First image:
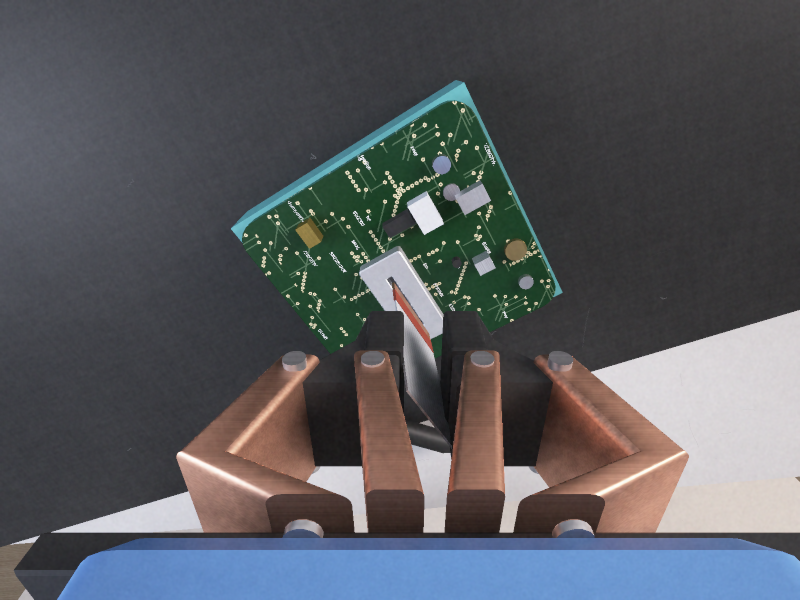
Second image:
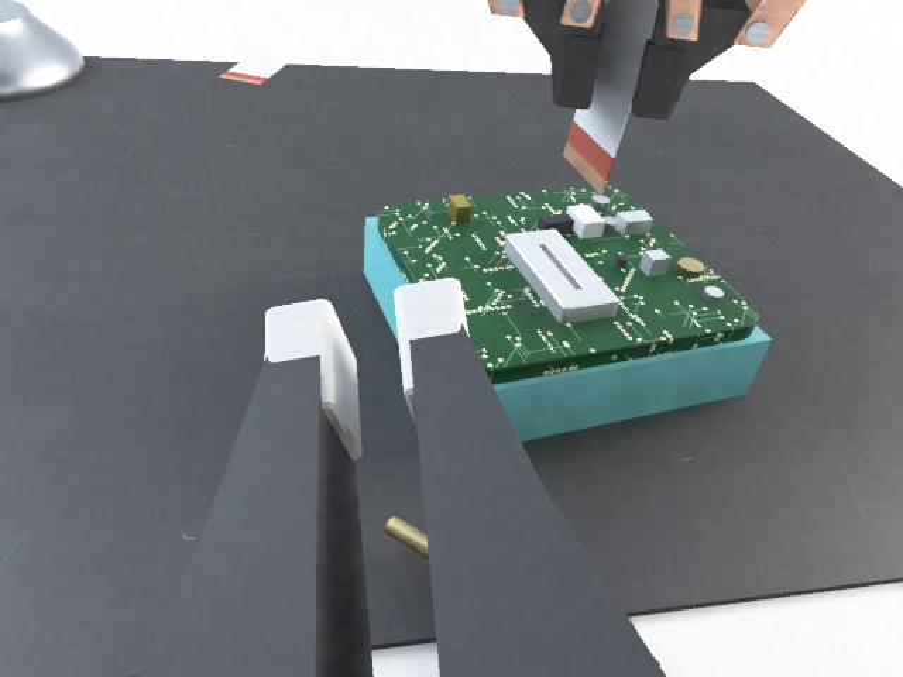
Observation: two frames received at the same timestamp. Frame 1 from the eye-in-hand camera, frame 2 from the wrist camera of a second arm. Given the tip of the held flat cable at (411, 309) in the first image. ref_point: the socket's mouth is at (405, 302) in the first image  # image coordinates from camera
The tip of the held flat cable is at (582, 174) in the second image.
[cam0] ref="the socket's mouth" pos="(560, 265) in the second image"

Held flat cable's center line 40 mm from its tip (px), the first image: (429, 405)
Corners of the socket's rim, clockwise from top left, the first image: (386, 279), (392, 276), (424, 324), (418, 327)
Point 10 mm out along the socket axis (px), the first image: (406, 317)
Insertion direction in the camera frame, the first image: [-0.03, -0.47, 0.88]
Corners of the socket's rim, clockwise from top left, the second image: (538, 243), (545, 243), (583, 287), (576, 288)
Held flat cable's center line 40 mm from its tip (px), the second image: (631, 13)
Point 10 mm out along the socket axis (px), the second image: (567, 232)
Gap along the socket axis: 21.8 mm
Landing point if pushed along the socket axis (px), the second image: (565, 246)
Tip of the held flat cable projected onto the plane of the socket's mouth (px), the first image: (408, 276)

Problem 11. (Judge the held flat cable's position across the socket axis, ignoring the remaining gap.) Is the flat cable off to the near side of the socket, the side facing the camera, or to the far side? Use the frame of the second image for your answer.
far

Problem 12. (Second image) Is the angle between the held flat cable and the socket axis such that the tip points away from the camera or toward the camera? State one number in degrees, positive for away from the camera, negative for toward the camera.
+1

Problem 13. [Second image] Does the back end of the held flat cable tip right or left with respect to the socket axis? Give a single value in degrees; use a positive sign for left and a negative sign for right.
-4

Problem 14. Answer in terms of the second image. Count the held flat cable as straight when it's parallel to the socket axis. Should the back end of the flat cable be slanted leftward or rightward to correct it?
It should be slanted leftward.

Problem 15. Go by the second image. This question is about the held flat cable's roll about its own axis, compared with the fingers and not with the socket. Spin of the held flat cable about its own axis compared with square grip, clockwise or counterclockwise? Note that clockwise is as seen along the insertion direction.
Counterclockwise

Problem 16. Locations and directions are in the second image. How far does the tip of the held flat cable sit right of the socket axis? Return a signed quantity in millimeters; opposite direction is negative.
+0.3

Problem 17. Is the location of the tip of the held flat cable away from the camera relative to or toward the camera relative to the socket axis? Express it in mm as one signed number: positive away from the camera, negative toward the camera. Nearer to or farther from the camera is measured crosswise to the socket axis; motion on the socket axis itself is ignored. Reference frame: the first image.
-10.1

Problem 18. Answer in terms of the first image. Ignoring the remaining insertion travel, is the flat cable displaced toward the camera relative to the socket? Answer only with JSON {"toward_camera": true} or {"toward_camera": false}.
{"toward_camera": true}
